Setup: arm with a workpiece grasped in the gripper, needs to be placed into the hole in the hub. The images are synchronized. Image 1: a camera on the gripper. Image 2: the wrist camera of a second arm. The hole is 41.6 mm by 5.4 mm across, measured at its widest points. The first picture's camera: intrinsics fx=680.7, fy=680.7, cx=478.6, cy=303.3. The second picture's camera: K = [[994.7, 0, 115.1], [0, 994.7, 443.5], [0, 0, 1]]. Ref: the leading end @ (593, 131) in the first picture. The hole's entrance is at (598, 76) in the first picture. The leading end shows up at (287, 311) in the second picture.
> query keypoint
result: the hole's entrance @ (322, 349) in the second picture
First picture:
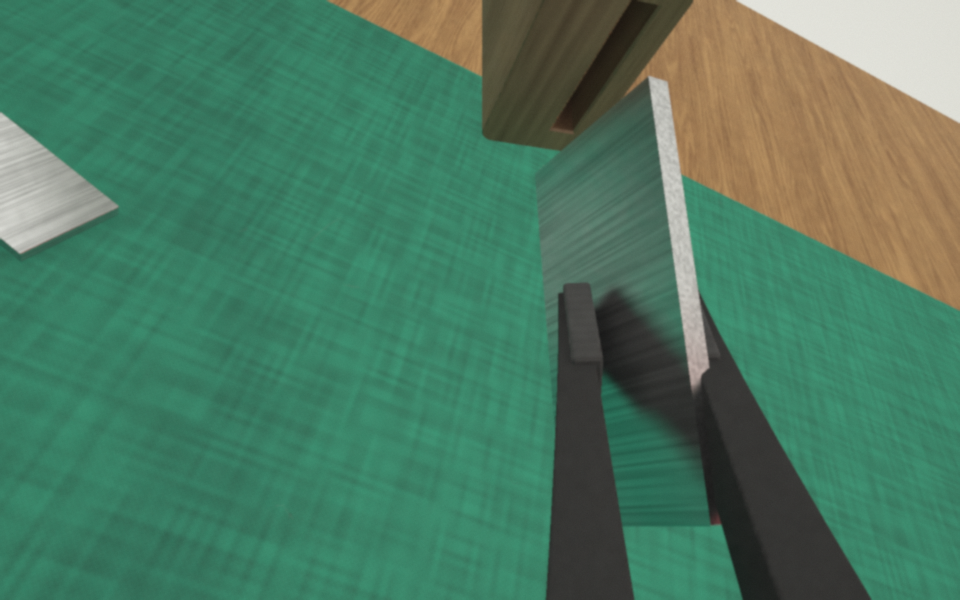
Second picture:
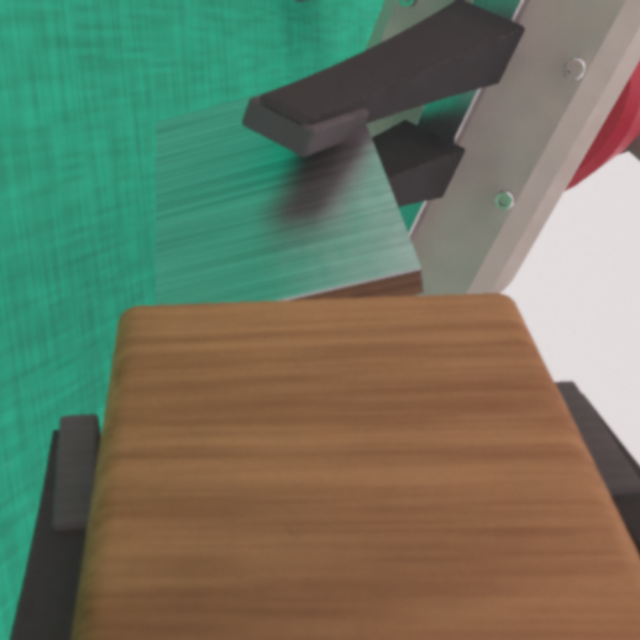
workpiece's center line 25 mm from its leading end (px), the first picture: (605, 241)
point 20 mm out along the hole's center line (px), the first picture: (604, 158)
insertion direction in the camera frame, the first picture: [0.00, -0.94, 0.34]
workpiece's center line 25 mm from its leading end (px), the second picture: (273, 231)
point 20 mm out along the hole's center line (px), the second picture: (311, 283)
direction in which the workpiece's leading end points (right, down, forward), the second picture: [-0.03, 0.65, -0.76]
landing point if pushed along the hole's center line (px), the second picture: (291, 349)
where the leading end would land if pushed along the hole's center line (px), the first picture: (590, 88)
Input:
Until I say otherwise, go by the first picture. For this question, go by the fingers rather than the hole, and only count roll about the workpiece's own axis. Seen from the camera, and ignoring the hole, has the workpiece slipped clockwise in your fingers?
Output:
Yes
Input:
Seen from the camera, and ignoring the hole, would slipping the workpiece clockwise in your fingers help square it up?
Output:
No
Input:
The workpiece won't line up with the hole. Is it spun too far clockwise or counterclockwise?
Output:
It's spun 11.7° too far clockwise.
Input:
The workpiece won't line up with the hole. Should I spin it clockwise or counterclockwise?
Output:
Spin it 11.7° counterclockwise.
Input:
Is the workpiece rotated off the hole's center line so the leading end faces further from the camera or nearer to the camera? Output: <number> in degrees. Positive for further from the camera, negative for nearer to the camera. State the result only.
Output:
-3.6
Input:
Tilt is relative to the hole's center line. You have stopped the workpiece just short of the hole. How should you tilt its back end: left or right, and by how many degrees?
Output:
Left, 2.1°
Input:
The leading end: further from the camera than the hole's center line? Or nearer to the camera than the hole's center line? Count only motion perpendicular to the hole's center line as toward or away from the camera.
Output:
further
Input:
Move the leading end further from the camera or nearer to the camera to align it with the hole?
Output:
nearer
